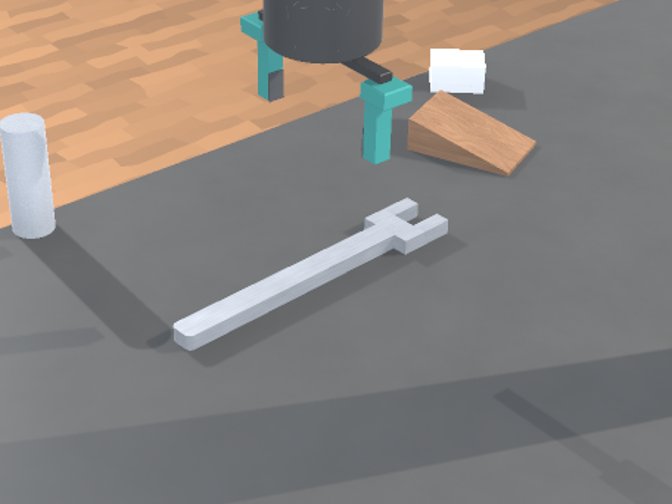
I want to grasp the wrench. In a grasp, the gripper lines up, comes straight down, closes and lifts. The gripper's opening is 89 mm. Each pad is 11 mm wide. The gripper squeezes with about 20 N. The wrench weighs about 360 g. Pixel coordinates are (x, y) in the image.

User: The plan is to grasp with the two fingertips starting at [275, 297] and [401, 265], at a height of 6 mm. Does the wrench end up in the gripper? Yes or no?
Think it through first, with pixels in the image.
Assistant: Way in: a finger hits the wrench at [261, 300].
Answer: No
